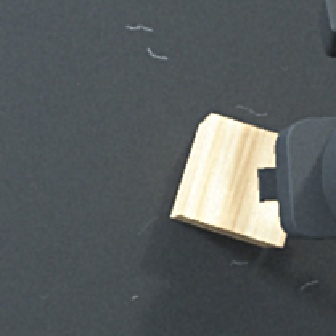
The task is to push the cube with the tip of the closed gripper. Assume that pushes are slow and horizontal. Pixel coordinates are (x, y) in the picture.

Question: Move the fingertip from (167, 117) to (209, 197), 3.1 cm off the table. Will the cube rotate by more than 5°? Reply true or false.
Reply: true
